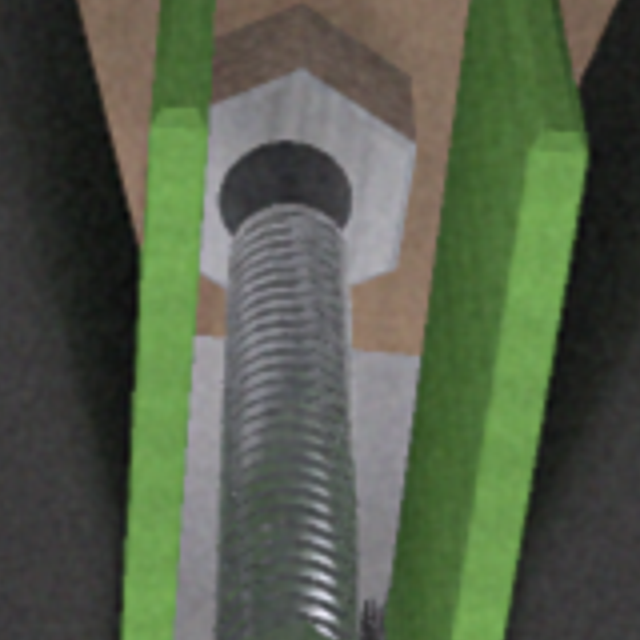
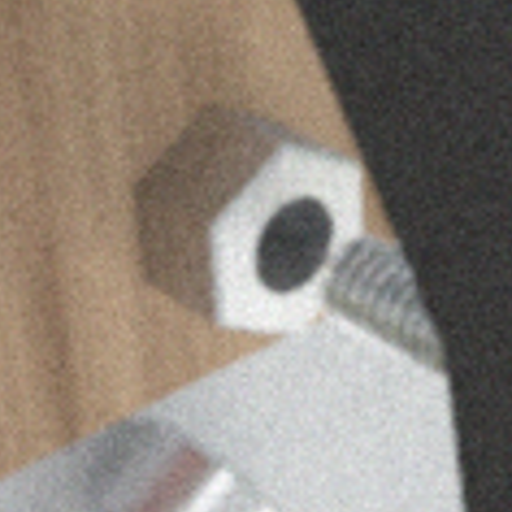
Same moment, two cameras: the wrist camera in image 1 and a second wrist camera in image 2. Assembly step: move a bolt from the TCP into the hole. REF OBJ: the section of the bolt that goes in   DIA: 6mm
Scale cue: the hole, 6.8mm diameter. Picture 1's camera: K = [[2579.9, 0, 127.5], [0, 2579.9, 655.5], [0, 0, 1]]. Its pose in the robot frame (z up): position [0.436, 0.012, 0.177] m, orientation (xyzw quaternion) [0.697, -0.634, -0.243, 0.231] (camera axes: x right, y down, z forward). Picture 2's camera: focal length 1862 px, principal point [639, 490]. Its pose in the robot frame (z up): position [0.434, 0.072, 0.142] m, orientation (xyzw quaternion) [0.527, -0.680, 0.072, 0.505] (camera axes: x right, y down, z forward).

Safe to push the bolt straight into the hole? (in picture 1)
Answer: Yes. It's lined up and straight, so push it straight in.
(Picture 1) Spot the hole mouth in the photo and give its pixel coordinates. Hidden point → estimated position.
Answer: [285, 201]
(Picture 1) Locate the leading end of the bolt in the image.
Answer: [288, 254]
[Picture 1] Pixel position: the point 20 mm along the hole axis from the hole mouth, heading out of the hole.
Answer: [285, 424]
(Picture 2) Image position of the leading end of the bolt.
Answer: [351, 276]
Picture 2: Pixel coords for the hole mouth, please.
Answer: [294, 246]
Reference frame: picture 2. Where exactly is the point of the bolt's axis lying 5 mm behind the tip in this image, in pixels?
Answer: [407, 308]
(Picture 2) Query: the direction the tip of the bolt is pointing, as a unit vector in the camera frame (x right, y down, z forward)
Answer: [-0.76, -0.44, 0.48]
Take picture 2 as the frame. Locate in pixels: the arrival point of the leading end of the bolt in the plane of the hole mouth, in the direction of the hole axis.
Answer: [296, 246]
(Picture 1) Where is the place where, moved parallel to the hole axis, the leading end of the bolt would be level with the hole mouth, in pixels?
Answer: [288, 202]
